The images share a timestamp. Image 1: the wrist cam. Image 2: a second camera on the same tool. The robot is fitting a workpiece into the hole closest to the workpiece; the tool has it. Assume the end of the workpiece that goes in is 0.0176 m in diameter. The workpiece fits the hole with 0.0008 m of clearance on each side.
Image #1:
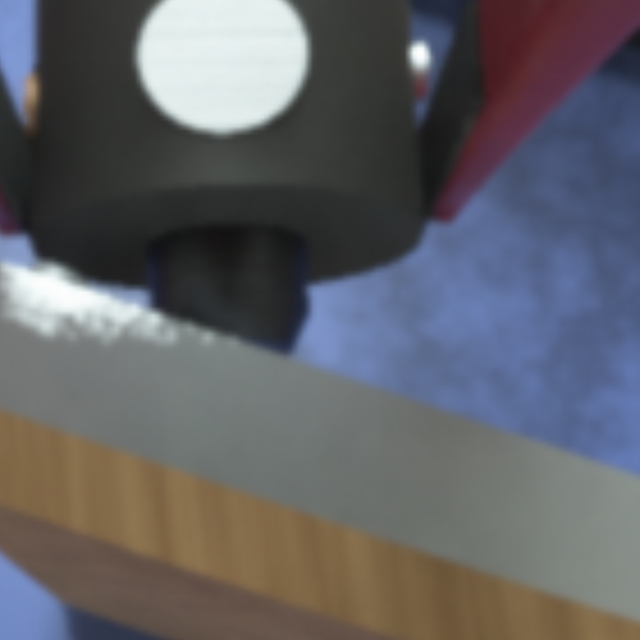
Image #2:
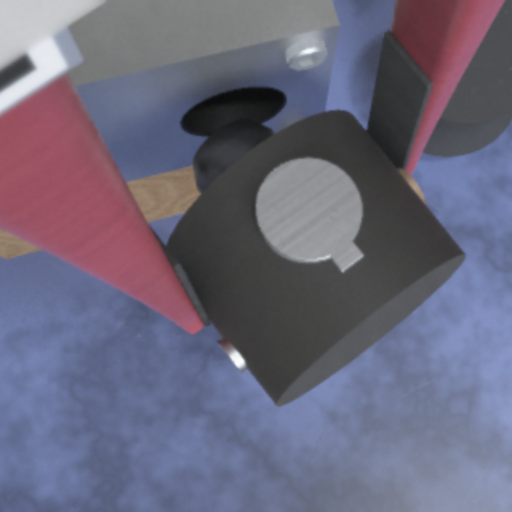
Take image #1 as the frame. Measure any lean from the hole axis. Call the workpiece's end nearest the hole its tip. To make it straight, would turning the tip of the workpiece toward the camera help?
Yes
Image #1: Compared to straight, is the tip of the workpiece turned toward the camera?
No
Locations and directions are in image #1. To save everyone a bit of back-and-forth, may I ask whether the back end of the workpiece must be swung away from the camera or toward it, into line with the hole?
Away
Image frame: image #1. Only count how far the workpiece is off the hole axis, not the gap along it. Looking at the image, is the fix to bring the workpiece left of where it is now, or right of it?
The fix is to bring it left.
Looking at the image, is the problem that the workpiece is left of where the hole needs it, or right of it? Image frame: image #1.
It's right of it.
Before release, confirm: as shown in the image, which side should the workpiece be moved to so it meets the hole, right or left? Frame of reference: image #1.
Left
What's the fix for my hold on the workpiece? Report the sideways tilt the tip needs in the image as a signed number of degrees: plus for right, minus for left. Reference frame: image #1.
-21°
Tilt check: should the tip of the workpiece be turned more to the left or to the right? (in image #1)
left
